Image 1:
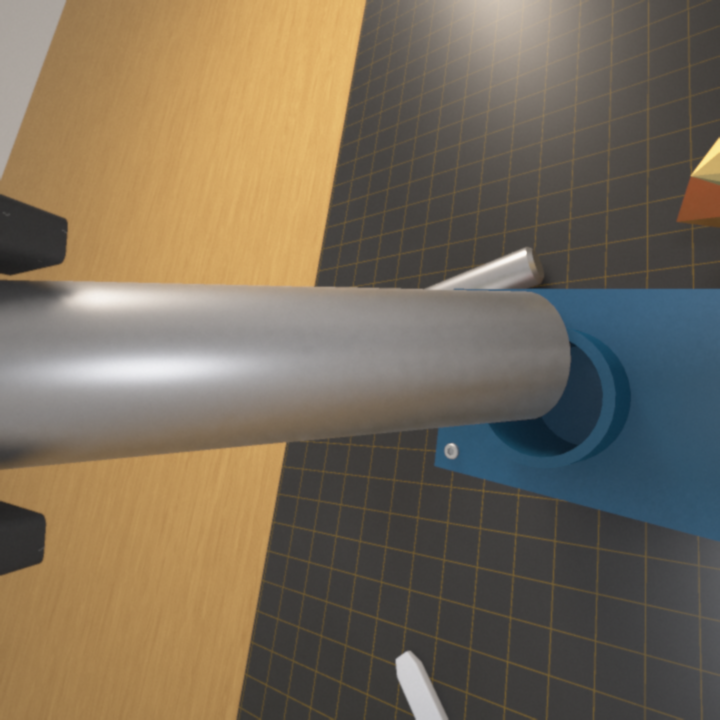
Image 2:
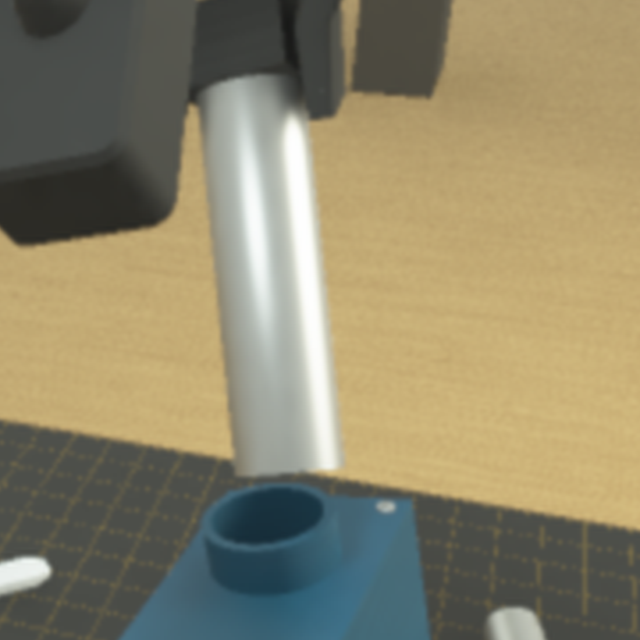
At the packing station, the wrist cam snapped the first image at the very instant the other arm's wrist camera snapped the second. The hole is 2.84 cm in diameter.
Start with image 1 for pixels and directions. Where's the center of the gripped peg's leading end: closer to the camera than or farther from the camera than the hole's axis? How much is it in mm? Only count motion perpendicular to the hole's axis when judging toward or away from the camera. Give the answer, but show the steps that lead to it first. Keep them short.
Image 1: leading end at [522, 355], hole at [537, 394]
Image 2: leading end at [289, 472], hole at [266, 515]
Let g be the gap along the axis, d the offset away from image 1's camera, and s the offset downward in image 1
s ≈ -8.4 mm
In image 1 it looks 2.9 mm out along the axis: 0.37 g + 0.93 d + 0.08 s = 2.9
In image 2 it looks 9.3 mm out along the axis: 0.87 g + 0.45 d + 0.19 s = 9.3
Solving: g = 13.3 mm, d = -1.4 mm
=> 1.4 mm closer

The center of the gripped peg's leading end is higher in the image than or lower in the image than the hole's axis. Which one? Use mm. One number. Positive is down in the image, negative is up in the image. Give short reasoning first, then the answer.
Leading end at [522, 355], hole at [537, 394]
Gap along the axis ≈ 13.2 mm
Pushed straight in, it lands at [545, 359]
Its miss has a component of 36.4 px up in the image
Scale that way ≈ 4.36 px/mm
Offset = 36.4 / 4.36 = 8.3 mm
=> -8.3

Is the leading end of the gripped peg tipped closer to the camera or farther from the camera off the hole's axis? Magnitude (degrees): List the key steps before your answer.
If it were straight, the gripped peg would be seen about 23° from end-on
It's seen about 50° from end-on
Its back end leans 50 - 23 = 27° farther from the camera, so its leading end points closer to the camera
=> 27 degrees closer

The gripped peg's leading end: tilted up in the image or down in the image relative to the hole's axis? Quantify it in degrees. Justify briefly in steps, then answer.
Leading end at [522, 355]
50 mm back along its center line: [289, 364]
If it were straight, that would be at [371, 332]
The difference has a component of 35.2 px down in the image
At about 6.5 px/mm, that's 35.2 / 6.5 = 5.4 mm
Its back end leans asin(5.4 / 50) = 6° that way, so its leading end points up in the image
=> 6 degrees up

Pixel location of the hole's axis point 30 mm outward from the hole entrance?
[474, 394]

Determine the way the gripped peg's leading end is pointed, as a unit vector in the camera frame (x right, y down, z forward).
[0.92, -0.03, 0.39]

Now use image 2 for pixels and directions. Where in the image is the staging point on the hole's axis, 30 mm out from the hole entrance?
[247, 407]

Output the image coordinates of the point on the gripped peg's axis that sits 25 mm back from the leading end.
[279, 370]

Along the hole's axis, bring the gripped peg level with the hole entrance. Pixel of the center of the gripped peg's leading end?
[297, 519]

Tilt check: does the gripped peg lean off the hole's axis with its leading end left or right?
Left

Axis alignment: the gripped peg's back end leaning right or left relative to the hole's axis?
Right
